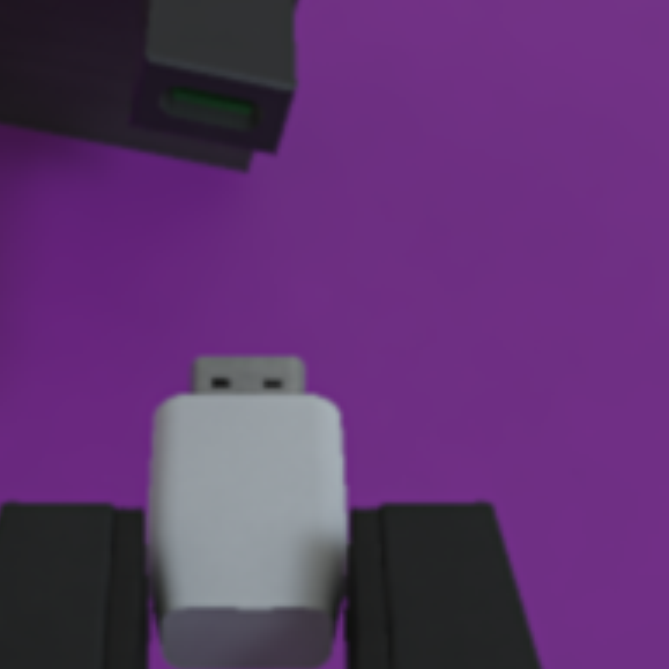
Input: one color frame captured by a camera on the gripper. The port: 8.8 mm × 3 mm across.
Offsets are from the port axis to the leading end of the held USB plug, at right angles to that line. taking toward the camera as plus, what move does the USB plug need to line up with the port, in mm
+3.5 mm
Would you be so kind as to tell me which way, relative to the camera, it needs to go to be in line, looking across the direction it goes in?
Toward the camera
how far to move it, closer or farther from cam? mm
closer, 3.5 mm
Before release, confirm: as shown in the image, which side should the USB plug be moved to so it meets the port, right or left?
Left
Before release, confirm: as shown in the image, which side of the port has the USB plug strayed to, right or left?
Right
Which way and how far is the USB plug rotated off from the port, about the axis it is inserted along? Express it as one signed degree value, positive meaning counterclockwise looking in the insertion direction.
+14°
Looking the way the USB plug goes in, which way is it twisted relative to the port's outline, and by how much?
Counterclockwise, 14°
